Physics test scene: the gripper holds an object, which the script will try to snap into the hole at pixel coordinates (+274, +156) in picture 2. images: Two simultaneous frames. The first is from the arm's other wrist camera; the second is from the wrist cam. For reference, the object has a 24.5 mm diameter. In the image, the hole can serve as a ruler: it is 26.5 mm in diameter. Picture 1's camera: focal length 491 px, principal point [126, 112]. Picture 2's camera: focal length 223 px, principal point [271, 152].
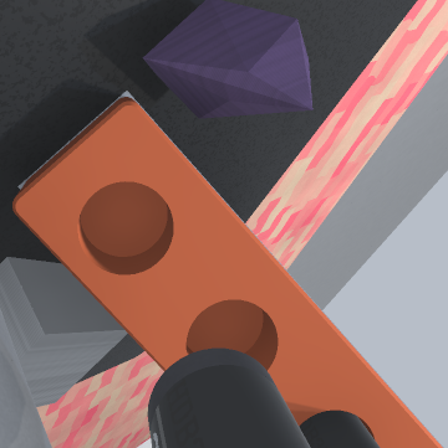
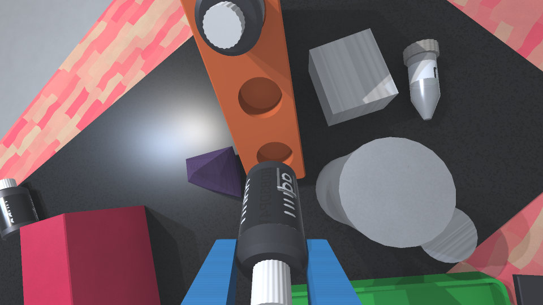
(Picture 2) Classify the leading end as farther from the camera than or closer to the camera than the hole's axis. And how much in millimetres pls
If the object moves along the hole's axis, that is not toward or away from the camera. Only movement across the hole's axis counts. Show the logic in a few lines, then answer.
Picture 2: leading end at [271, 177], hole at [274, 156]
Picture 1: leading end at [210, 401], hole at [126, 228]
Let g be the gap along the axis, d the offset away from picture 2's camera, and s the offset to the right in picture 2
s ≈ -2.3 mm
In picture 2 it looks 10.4 mm out along the axis: 0.64 g + 0.77 d + 0.01 s = 10.4
In picture 1 it looks 33.8 mm out along the axis: 0.32 g - 0.87 d + 0.38 s = 33.8
Solving: g = 44.5 mm, d = -23.5 mm
So: 23.5 mm closer
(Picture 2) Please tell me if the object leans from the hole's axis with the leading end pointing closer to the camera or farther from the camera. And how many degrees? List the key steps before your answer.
Leading end at [271, 177]
50 mm back along its center line: [271, 283]
If it were straight, that would be at [272, 287]
The difference has a component of 3.6 px closer to the camera
At about 1.29 px/mm, that's 3.6 / 1.29 = 2.8 mm
Its rear end leans asin(2.8 / 50) = 3° that way, so its leading end points farther from the camera
So: 3° farther
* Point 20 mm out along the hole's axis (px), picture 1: [129, 256]
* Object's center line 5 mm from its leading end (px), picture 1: [217, 421]
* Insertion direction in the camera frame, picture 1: [-0.05, -0.09, 0.99]
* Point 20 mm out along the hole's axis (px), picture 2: [275, 176]
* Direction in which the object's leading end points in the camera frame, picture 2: [0.00, -0.58, 0.82]
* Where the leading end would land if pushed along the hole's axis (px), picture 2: [271, 129]
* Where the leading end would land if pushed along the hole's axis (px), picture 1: [176, 293]
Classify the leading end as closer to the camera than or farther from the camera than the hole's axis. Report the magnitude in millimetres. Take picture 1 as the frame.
21.7 mm farther
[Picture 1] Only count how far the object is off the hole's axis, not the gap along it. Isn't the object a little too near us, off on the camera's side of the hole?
No
